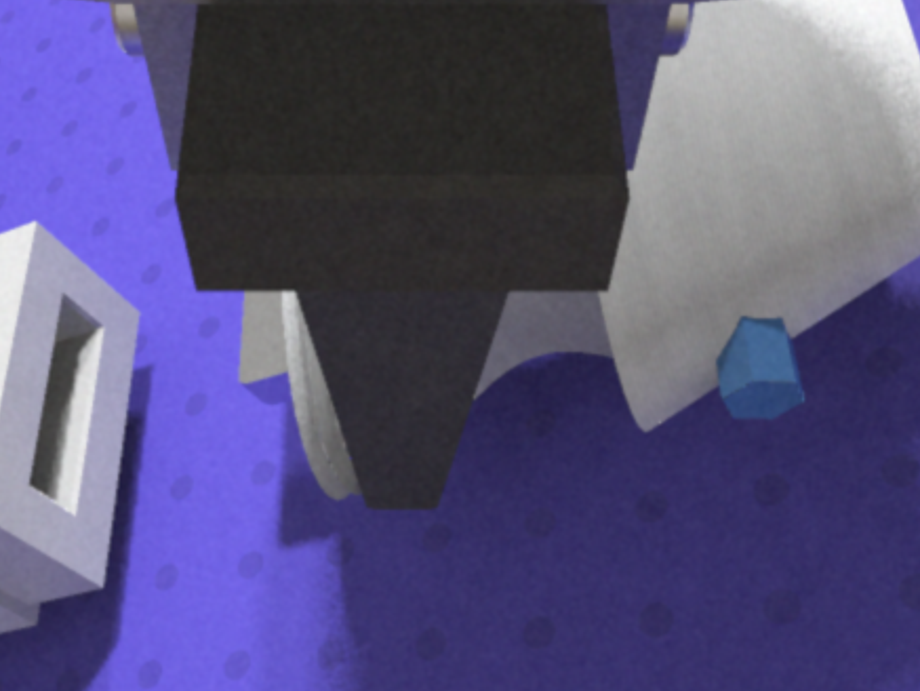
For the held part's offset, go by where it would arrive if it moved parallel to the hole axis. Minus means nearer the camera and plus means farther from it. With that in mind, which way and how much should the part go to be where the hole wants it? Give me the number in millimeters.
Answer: -4 mm
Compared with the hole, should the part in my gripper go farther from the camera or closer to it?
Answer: It should go closer to the camera.
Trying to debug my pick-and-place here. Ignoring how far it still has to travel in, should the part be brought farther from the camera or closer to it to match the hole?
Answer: Closer
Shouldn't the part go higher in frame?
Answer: No
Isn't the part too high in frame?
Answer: Yes
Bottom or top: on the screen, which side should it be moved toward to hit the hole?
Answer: bottom
